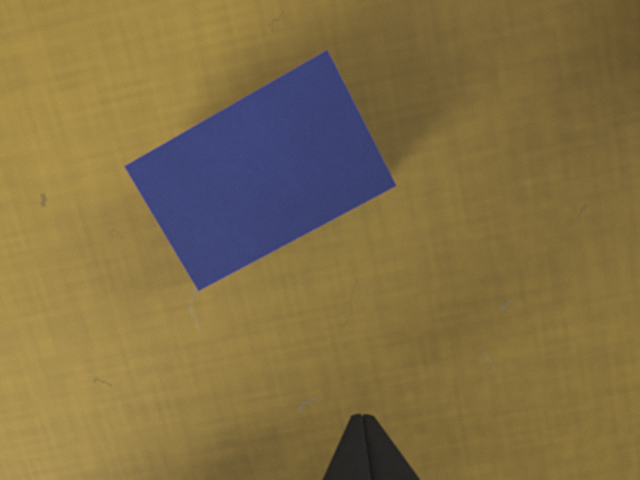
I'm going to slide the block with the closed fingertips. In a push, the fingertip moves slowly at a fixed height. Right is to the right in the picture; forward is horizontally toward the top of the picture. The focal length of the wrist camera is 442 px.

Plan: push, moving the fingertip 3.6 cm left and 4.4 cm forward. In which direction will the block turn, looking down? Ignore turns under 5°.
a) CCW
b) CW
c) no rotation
b

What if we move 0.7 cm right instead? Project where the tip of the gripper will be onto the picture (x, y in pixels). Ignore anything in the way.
[390, 420]

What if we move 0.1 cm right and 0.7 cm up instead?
[368, 436]
